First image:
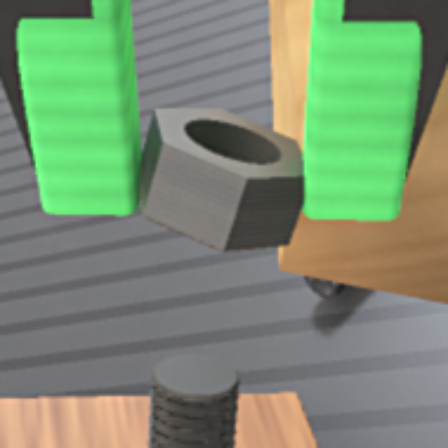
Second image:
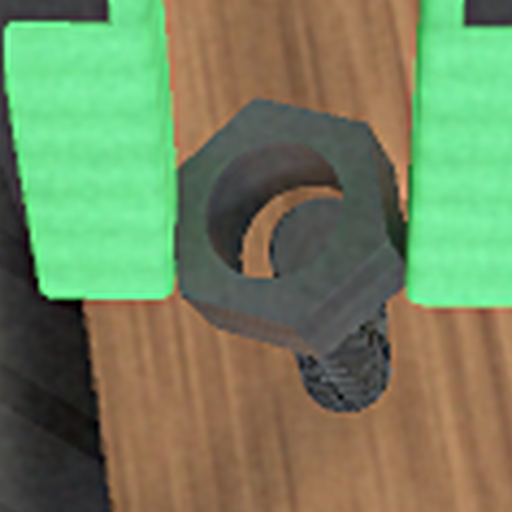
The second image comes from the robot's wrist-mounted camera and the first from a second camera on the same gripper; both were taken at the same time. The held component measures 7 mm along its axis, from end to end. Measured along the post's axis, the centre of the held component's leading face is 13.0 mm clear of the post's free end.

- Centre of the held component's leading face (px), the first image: (210, 214)
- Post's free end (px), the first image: (195, 374)
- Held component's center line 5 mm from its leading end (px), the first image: (226, 161)
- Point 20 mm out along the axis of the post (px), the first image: (210, 156)
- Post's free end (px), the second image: (324, 247)
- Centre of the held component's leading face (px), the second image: (306, 250)
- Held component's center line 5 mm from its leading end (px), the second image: (282, 220)
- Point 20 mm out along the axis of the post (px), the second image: (303, 128)
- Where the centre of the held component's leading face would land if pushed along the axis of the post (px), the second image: (319, 315)
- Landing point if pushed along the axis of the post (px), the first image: (201, 347)
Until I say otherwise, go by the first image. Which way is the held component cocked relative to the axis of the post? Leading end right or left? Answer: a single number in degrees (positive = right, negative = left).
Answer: -13
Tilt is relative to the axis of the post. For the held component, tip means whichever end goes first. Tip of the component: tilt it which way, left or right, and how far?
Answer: 13° to the right
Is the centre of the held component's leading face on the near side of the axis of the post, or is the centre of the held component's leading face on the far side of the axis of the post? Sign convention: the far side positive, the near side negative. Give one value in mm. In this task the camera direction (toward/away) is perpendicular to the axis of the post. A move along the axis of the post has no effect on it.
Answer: 4.9
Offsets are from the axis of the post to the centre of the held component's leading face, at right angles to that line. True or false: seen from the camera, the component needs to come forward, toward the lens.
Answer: True
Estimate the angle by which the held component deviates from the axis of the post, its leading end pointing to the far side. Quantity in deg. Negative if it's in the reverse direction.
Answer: 1
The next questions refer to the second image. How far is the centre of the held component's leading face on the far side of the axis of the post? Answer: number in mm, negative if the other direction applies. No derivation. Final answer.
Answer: -4.8
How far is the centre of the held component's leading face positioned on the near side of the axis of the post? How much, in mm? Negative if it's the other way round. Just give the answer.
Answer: 4.8
